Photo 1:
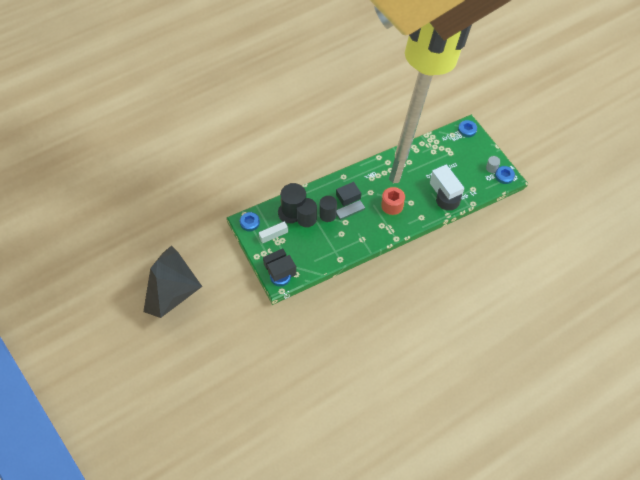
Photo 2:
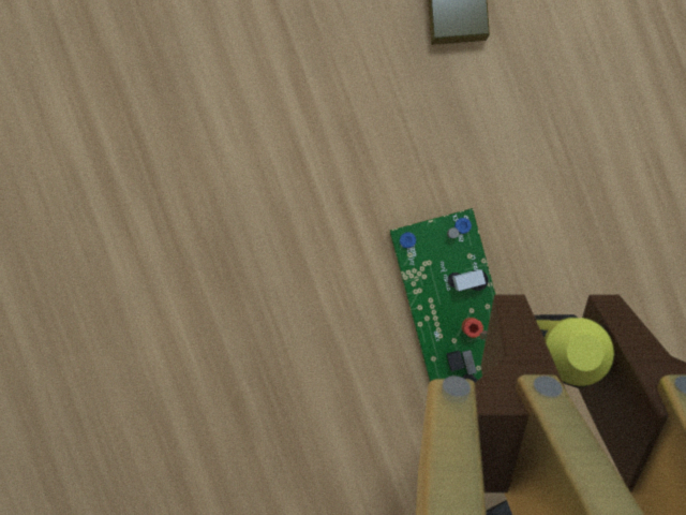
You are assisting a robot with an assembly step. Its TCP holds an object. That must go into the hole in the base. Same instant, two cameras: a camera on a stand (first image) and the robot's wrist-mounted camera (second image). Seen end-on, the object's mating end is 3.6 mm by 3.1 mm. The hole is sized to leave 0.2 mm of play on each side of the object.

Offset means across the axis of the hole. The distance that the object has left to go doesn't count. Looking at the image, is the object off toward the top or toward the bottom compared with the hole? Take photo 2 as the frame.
It's off toward the bottom of the image.
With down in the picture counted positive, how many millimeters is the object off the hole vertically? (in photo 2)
1.2 mm
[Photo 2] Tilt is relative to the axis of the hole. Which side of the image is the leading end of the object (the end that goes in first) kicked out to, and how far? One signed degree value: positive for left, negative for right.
-2°
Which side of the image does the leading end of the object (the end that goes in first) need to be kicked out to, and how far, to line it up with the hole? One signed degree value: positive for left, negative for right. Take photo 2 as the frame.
2°
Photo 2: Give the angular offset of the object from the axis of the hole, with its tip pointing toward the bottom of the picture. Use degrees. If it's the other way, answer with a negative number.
6
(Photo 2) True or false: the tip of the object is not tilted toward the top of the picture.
True
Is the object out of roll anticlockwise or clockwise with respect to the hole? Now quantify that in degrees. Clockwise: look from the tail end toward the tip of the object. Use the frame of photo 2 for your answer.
Clockwise, 15°
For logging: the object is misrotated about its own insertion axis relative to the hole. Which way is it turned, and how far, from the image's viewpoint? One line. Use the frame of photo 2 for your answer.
clockwise 15 degrees
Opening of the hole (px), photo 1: (393, 195)
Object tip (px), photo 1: (394, 179)
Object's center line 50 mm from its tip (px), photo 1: (434, 45)
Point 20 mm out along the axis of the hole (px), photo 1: (400, 154)
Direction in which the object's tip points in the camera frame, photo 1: [-0.10, 0.56, 0.82]
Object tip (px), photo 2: (484, 335)
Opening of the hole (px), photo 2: (473, 328)
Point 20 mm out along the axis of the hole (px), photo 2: (486, 336)
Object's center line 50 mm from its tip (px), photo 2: (524, 342)
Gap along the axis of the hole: 10.6 mm
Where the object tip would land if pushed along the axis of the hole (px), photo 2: (477, 331)
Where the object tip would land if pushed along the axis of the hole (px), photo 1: (391, 200)
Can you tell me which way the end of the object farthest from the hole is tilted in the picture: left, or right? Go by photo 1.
Right
